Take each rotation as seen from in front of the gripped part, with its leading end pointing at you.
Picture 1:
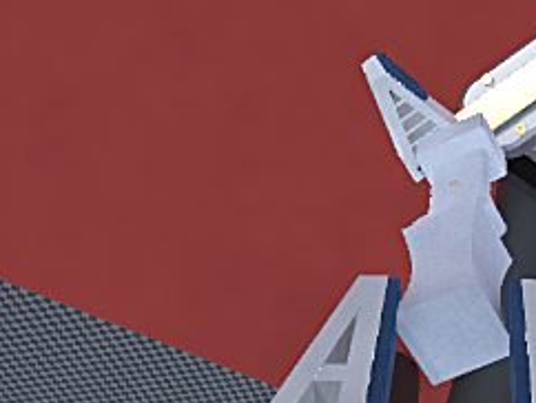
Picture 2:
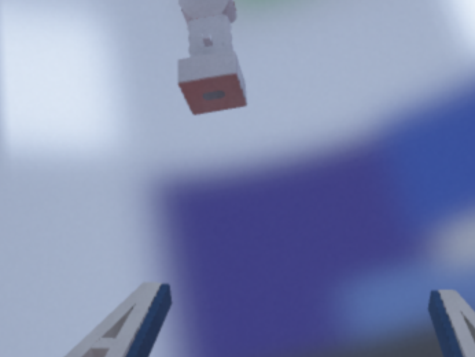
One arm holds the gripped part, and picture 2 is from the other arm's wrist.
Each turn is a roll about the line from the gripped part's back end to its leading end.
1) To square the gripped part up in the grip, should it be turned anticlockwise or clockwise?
anticlockwise
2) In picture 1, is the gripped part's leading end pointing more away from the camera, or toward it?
away
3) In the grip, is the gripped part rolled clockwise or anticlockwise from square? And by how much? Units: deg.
clockwise, 28 degrees
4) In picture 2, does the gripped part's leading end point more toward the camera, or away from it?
toward
